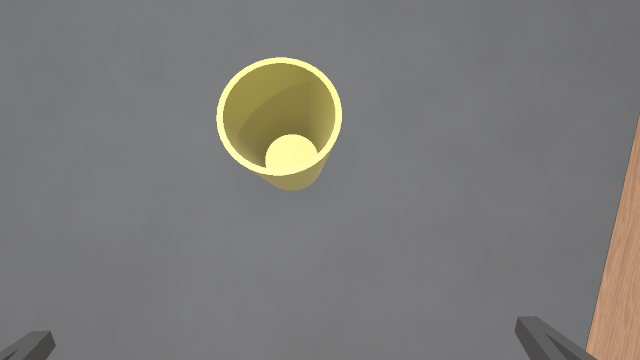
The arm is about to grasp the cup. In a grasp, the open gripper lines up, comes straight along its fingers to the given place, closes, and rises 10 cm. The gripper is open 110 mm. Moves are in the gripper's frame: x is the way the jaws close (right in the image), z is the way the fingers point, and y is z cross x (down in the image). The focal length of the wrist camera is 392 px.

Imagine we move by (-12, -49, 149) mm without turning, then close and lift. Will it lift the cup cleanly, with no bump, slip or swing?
No.

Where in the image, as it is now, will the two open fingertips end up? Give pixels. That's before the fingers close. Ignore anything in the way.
(175, 61) and (378, 55)
